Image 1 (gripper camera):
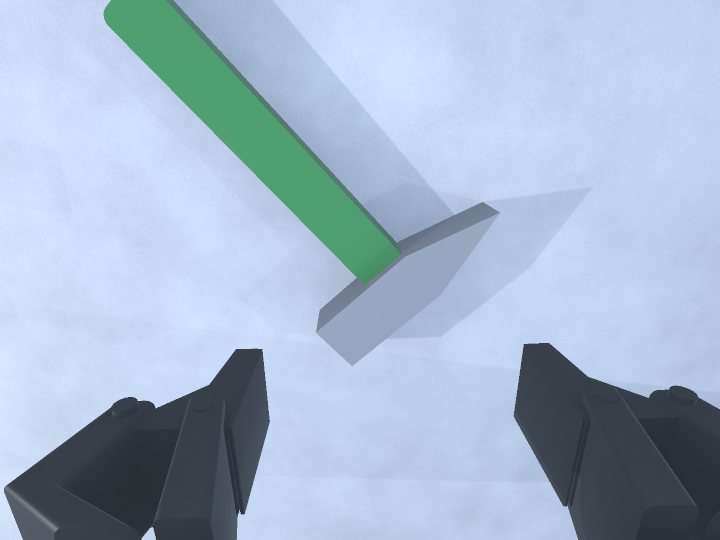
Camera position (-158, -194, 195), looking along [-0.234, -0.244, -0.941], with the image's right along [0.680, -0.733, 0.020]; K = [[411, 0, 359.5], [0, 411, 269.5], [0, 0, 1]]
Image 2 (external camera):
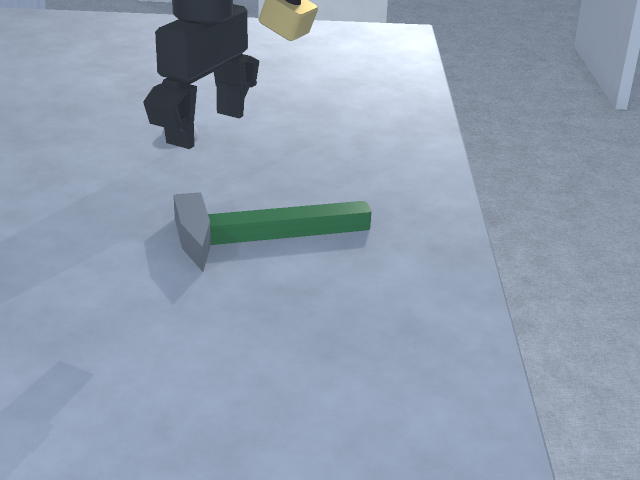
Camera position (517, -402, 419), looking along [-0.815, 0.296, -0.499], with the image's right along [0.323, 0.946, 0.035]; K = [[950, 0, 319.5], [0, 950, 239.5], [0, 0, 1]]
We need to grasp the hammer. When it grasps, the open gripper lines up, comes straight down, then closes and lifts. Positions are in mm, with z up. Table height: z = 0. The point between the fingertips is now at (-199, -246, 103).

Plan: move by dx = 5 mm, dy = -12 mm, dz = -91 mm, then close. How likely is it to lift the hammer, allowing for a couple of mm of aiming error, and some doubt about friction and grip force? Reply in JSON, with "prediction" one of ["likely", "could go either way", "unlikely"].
{"prediction": "could go either way"}

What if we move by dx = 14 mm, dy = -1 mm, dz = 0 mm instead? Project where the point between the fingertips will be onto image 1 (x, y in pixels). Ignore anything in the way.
(432, 352)

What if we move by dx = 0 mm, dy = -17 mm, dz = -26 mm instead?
(422, 367)

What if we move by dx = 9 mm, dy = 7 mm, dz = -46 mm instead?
(383, 279)

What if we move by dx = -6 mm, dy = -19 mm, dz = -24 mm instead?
(415, 383)

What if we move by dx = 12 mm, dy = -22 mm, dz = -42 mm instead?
(446, 330)
